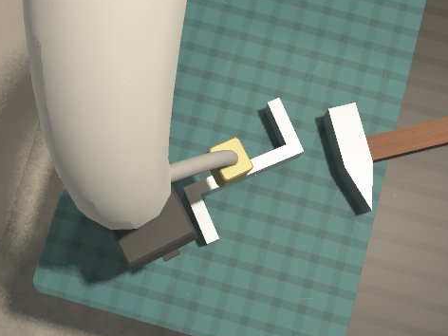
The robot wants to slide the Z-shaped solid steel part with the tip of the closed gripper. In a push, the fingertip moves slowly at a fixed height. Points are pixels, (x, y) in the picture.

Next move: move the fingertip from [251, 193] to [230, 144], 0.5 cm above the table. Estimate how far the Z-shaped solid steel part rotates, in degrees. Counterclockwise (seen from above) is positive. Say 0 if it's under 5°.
0
